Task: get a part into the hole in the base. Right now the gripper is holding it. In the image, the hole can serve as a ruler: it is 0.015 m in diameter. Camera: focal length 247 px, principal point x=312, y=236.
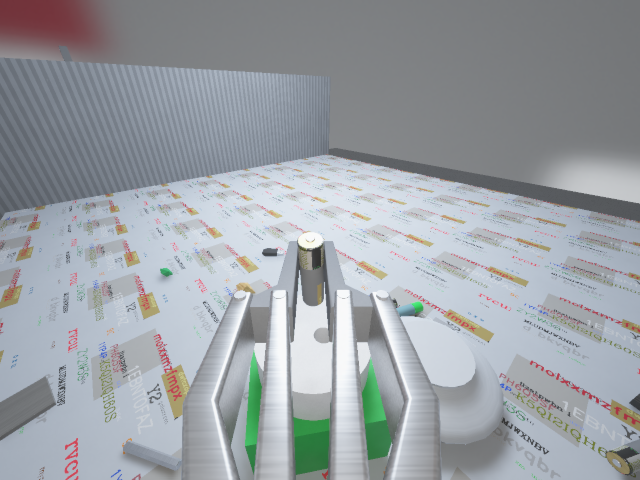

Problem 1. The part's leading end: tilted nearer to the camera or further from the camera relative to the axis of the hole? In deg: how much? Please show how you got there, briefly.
If it were straight, the part would be seen about 47° from end-on
It's seen about 37° from end-on
Its back end leans 47 - 37 = 10° nearer to the camera, so its leading end points further from the camera
So: Further, 10 degrees
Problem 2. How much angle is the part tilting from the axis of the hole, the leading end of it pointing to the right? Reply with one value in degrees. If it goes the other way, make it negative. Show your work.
Leading end at x=313, y=297
50 mm back along its center line: x=310, y=239
If it were straight, that would be at x=312, y=230
The difference has a component of 1.9 px to the left
At about 1.83 px/mm, that's 1.9 / 1.83 = 1.0 mm
Its back end leans asin(1.0 / 50) = 1° that way, so its leading end points to the right
So: 1
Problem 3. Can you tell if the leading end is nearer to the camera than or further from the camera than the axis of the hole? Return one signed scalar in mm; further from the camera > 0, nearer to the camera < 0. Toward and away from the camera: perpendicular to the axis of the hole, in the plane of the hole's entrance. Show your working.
Leading end at x=313, y=297, hole at x=323, y=335
Gap along the axis ≈ 44.4 mm
Pushed straight in, it lands at x=313, y=342
Its miss has a component of 7.3 px nearer to the camera
Scale that way ≈ 1.11 px/mm
Offset = 7.3 / 1.11 = 6.6 mm
So: -6.6
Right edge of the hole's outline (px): x=333, y=335
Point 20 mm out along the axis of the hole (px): x=323, y=316
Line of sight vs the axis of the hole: 39 degrees
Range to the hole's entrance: 20.5 cm
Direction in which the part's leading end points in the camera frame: [0.03, 0.77, 0.64]
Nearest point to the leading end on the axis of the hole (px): x=324, y=291
